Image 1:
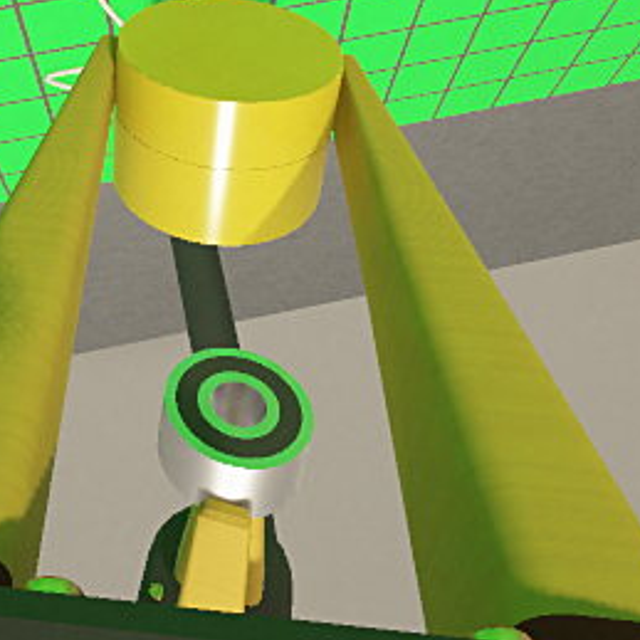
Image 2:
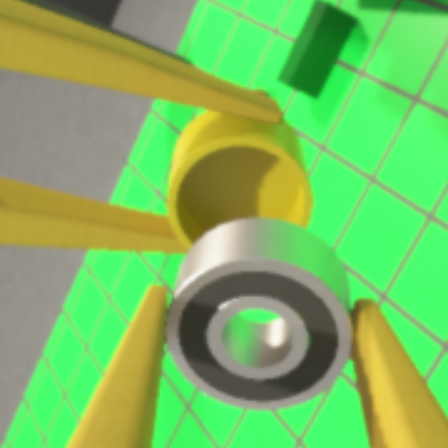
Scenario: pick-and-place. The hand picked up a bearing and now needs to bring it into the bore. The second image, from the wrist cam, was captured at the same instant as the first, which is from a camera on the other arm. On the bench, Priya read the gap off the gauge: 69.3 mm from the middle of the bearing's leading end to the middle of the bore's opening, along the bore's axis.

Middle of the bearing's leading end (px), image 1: [238, 403]
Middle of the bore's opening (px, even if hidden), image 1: [214, 176]
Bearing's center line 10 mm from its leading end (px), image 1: [232, 433]
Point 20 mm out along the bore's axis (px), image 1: [206, 249]
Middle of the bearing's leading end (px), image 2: [262, 294]
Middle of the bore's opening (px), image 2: [239, 206]
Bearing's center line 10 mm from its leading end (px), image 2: [259, 321]
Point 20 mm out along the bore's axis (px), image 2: [240, 237]
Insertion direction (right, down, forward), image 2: [0.06, -0.50, 0.87]
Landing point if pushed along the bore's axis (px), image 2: [254, 170]
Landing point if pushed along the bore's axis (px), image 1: [272, 177]
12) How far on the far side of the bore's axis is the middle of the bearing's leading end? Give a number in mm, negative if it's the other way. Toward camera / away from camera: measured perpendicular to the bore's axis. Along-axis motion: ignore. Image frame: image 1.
+2.6
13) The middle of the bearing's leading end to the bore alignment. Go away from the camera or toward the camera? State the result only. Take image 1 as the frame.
Toward
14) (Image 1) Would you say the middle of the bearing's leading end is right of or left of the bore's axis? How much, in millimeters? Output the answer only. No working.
Right, 11.9 mm
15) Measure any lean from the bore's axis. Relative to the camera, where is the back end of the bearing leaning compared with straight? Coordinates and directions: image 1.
Toward the camera
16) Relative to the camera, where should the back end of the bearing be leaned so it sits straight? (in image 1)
Away from the camera
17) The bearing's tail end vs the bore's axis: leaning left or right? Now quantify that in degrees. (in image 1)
Left, 2.1°
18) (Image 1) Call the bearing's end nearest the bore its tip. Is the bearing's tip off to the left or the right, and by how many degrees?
The right, 2.1°
